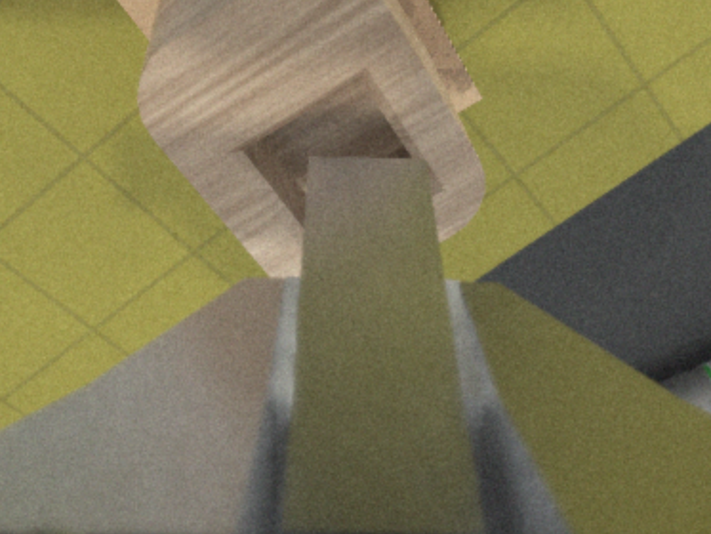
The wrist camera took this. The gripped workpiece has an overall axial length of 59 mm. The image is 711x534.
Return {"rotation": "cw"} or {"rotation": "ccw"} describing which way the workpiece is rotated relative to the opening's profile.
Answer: {"rotation": "cw"}

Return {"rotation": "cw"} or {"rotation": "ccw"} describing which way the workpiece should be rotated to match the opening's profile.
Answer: {"rotation": "ccw"}

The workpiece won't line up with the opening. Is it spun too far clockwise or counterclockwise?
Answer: It's spun 32° too far clockwise.

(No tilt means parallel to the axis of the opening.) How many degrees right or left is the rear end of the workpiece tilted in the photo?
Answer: 6° left.

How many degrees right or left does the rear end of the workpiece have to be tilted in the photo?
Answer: 6° right.

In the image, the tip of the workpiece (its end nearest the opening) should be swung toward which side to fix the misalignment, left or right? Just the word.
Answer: left

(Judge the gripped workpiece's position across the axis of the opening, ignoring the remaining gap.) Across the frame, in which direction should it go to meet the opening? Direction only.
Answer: left

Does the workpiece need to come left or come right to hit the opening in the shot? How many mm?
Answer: Left, 2.8 mm

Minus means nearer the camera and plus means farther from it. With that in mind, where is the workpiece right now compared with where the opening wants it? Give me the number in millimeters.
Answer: +1.8 mm
